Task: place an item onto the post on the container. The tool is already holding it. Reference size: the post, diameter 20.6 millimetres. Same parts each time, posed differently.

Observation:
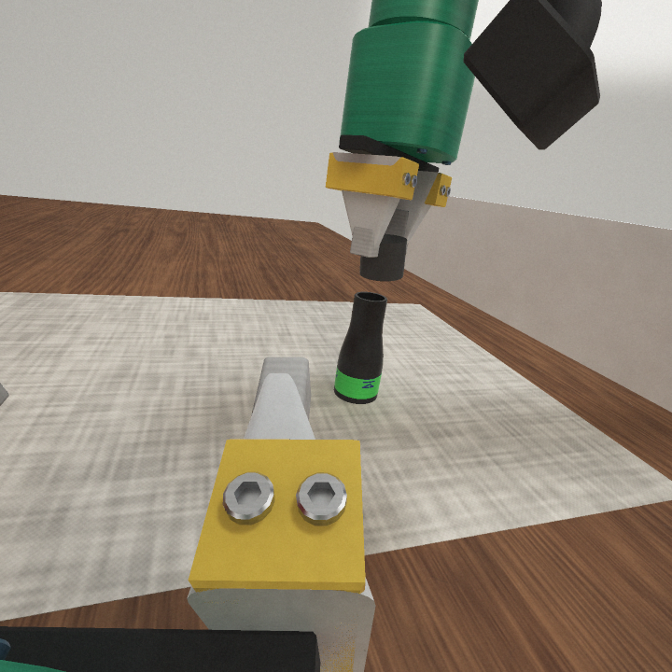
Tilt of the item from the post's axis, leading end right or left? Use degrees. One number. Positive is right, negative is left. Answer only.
5

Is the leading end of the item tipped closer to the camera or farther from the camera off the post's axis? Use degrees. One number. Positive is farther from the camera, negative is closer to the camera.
4
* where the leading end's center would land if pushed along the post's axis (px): (377, 297)

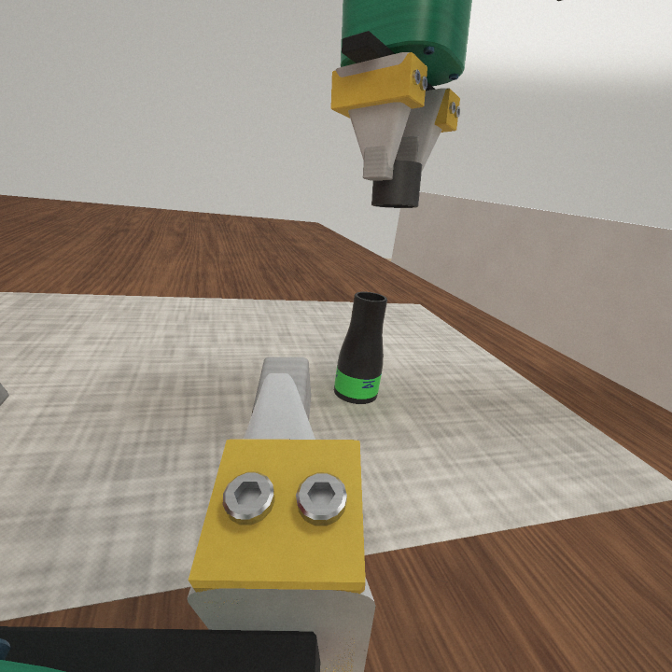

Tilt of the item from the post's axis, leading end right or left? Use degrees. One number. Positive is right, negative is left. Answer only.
5

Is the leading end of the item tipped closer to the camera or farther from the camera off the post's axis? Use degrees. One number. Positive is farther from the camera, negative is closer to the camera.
-7
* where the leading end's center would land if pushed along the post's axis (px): (379, 297)

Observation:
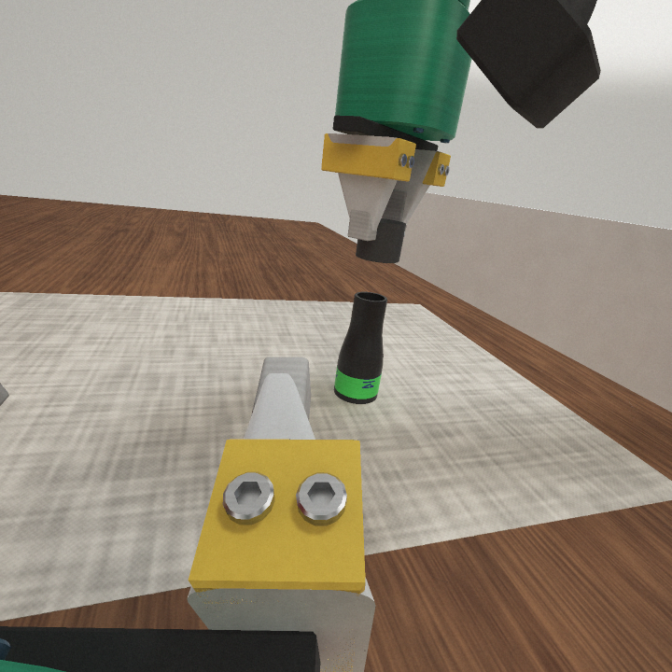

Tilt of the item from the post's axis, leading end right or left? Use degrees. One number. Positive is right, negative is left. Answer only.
0

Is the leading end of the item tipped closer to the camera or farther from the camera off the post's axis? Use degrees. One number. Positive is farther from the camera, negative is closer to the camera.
0
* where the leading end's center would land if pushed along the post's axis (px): (371, 296)

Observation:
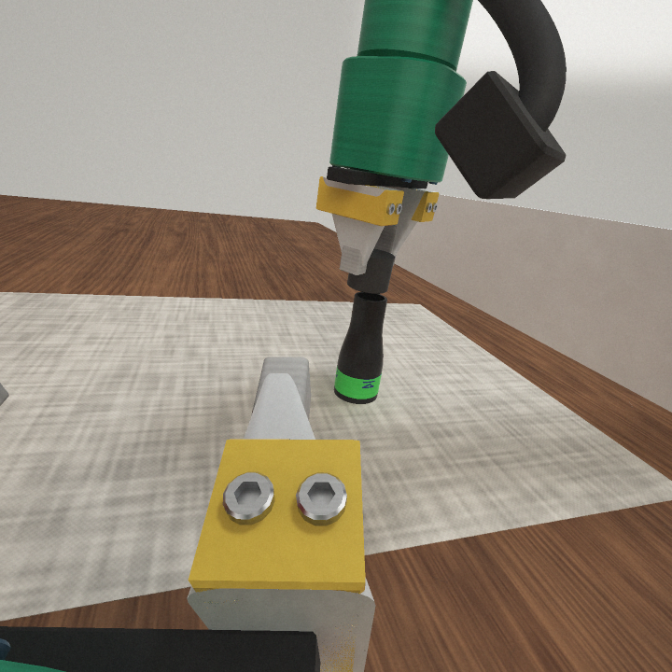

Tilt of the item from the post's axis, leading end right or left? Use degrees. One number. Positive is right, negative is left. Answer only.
-2

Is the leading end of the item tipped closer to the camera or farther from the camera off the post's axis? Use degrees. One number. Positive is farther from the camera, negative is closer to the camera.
3
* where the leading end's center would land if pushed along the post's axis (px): (366, 292)

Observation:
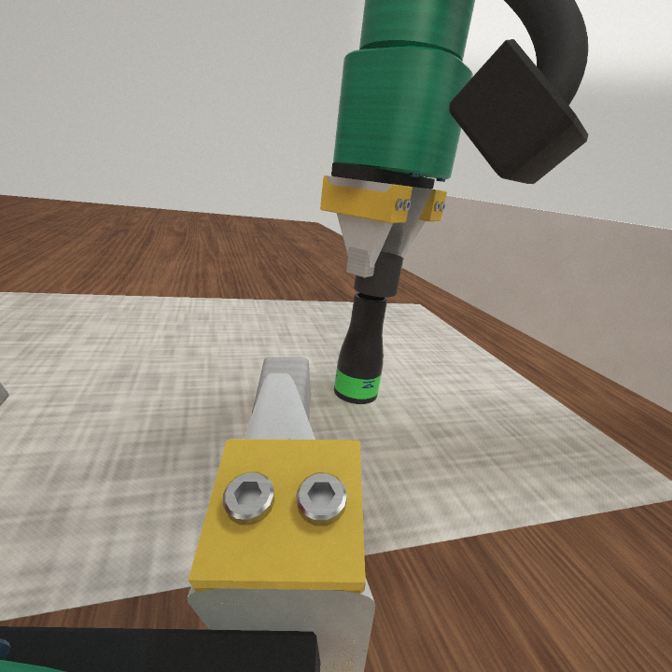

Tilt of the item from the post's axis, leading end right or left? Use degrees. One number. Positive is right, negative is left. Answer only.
0

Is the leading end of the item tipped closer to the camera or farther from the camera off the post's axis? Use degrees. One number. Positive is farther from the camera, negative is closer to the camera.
0
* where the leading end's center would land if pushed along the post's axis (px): (373, 298)

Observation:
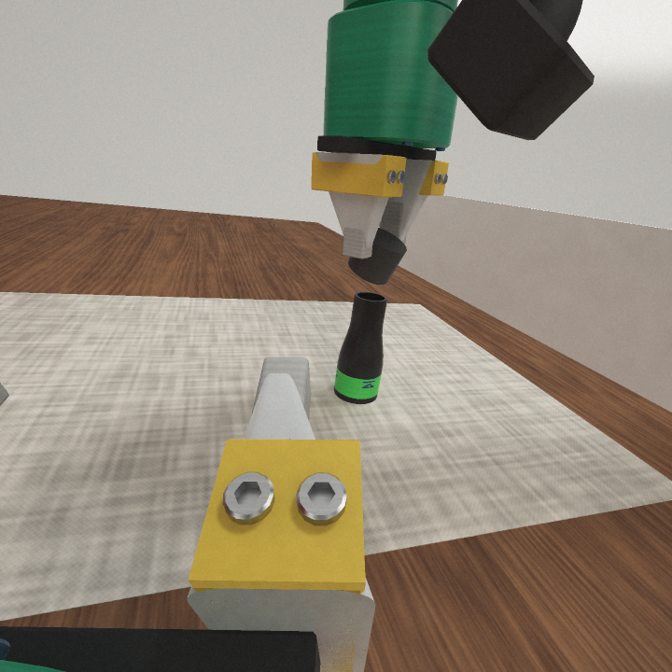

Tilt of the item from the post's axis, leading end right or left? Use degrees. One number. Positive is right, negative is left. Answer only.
-19

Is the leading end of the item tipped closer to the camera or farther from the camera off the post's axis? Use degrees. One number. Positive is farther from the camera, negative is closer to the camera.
13
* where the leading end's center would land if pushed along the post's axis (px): (363, 299)

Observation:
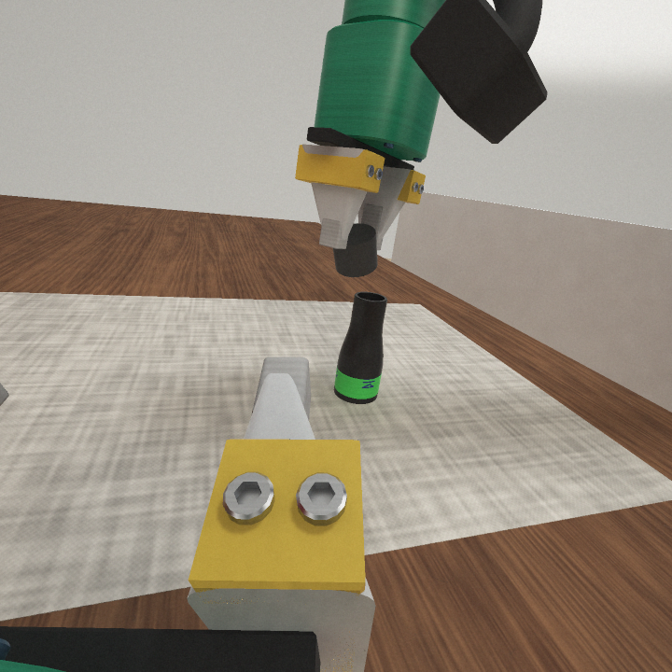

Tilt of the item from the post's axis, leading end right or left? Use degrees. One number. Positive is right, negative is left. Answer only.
11

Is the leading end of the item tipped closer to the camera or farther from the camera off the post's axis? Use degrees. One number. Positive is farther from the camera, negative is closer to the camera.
22
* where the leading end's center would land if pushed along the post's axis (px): (353, 290)
